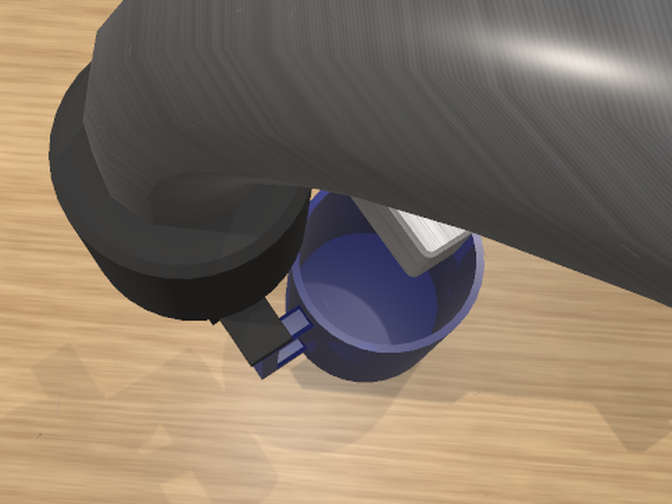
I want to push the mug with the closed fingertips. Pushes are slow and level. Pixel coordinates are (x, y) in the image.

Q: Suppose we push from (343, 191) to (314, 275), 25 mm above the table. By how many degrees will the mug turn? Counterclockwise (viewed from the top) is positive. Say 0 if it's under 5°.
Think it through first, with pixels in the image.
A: In the image, it goes mostly down.
The center of mass is at (362, 293). Projected to the push's height, it's at (358, 301).
The push's line passes left of the center of mass.
Pushing down, left of the center of mass, turns it counterclockwise.
Answer: 32
